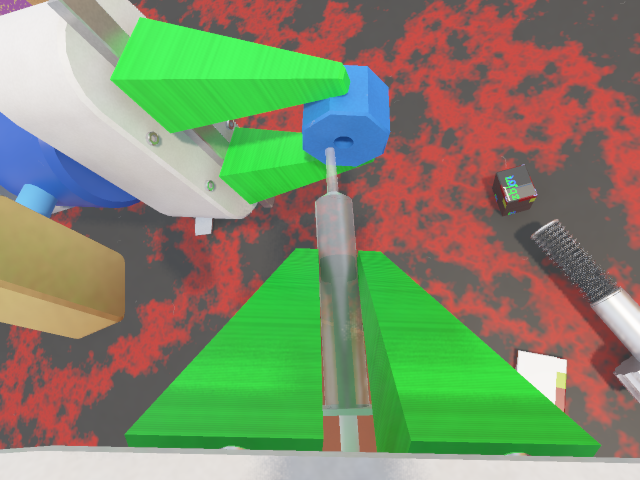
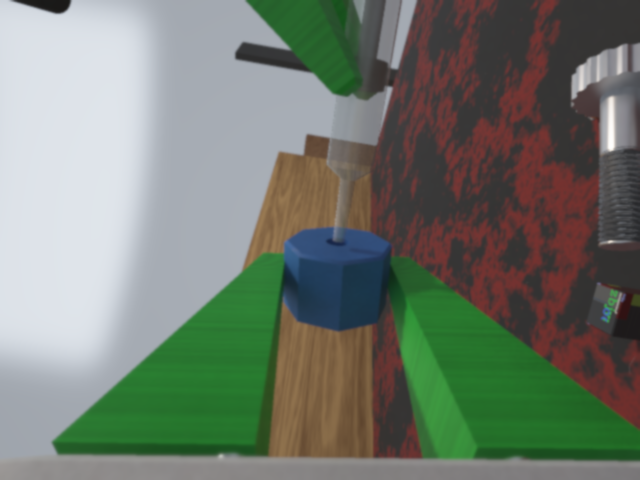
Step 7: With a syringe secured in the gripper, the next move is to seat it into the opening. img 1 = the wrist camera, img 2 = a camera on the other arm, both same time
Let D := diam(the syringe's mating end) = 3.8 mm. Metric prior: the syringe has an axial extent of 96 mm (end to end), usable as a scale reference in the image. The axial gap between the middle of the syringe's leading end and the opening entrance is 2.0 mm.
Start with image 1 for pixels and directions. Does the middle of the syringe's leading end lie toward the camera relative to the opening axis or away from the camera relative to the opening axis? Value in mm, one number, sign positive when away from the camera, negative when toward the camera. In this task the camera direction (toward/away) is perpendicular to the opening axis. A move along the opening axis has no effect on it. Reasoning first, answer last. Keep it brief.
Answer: Image 1: tip at [330, 149], opening at [343, 142]
Image 2: tip at [338, 240], opening at [337, 241]
Let g be the gap along the axis, d the offset away from image 1's camera, and s the offset to the right in image 1
s ≈ -4.5 mm
In image 1 it looks 2.3 mm out along the axis: 0.8 g + 0.61 d + 0.01 s = 2.3
In image 2 it looks 0.2 mm across the axis (right is positive): 0.97 d + 0.24 s = 0.2
Solving: g = 1.9 mm, d = 1.3 mm
Answer: 1.3

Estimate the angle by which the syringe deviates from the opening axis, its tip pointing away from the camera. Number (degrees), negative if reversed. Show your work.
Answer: If it were straight, the syringe would be seen about 54° from end-on
It's seen about 58° from end-on
Its tail end leans 58 - 54 = 4° away from the camera, so its tip points toward the camera
Answer: -4

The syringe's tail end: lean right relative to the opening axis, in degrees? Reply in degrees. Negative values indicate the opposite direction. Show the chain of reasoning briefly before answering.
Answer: Tip at [330, 149]
50 mm back along its center line: [340, 297]
If it were straight, that would be at [325, 295]
The difference has a component of 14.7 px right
At about 3.47 px/mm, that's 14.7 / 3.47 = 4.2 mm
Its tail end leans asin(4.2 / 50) = 5° that way, so its tip points left
Answer: 5

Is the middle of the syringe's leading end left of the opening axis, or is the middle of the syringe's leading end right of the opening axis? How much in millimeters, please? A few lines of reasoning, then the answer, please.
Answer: Tip at [330, 149], opening at [343, 142]
Gap along the axis ≈ 2.0 mm
Pushed straight in, it lands at [330, 144]
Its miss has a component of 13.3 px left
Scale that way ≈ 2.98 px/mm
Offset = 13.3 / 2.98 = 4.5 mm
Answer: 4.5 mm left

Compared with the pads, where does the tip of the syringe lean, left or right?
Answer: Left

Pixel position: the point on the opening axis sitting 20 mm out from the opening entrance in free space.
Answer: [342, 195]

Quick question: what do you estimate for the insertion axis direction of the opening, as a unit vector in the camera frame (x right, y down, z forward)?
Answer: [0.04, -0.92, 0.39]

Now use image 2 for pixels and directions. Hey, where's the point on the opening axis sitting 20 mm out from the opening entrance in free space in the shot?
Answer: [342, 170]

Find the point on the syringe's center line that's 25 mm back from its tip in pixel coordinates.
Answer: [353, 145]

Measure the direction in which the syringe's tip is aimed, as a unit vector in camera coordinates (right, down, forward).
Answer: [-0.13, 0.95, 0.27]

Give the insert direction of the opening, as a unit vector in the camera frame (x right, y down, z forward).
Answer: [-0.04, 0.94, 0.33]

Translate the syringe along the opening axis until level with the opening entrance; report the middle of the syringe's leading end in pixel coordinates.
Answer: [338, 247]

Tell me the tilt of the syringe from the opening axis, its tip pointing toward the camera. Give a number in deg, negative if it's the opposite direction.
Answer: 4

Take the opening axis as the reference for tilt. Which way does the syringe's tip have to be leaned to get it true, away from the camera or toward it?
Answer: Away
